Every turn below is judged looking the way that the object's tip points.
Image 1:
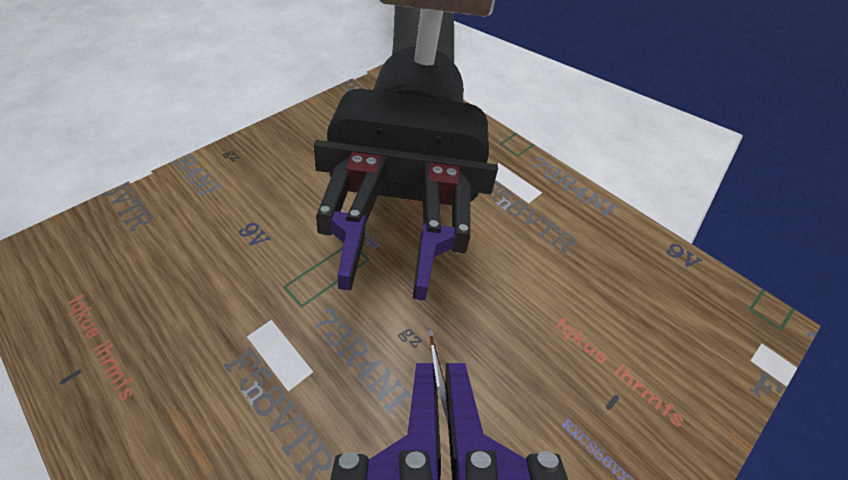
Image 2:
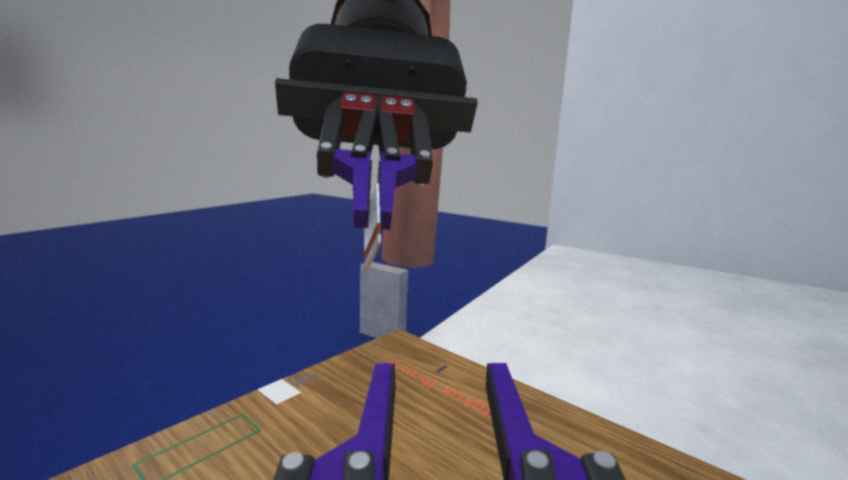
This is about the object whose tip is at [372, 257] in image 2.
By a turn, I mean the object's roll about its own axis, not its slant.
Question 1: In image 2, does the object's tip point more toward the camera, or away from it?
toward
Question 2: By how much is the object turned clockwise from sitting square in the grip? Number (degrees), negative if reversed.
-13.3
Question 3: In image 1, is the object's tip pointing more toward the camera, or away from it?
away
